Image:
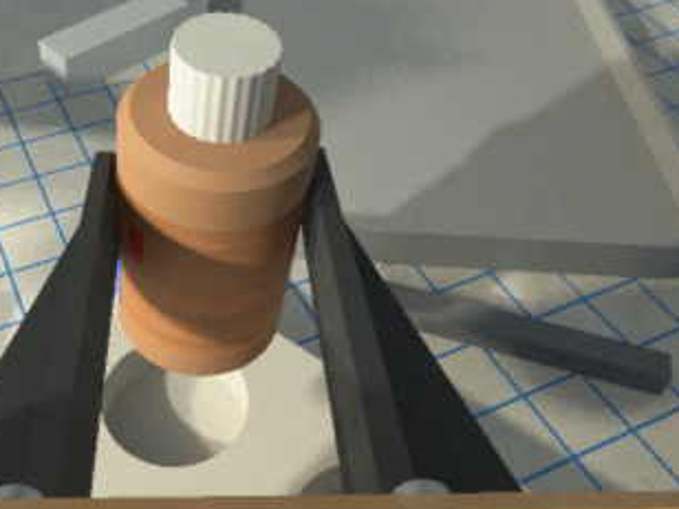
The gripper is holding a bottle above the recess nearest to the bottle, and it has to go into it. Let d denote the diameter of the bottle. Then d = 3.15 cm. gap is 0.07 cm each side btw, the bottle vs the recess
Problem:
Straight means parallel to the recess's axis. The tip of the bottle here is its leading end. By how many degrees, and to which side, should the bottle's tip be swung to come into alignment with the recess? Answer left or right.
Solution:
3 degrees, right

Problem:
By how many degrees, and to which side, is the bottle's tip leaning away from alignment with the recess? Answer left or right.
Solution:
3 degrees, left

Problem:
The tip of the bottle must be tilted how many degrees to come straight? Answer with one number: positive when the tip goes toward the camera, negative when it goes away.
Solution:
+2°

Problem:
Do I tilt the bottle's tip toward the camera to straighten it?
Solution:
Yes.

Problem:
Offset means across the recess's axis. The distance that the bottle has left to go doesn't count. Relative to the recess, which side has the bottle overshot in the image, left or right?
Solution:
Right
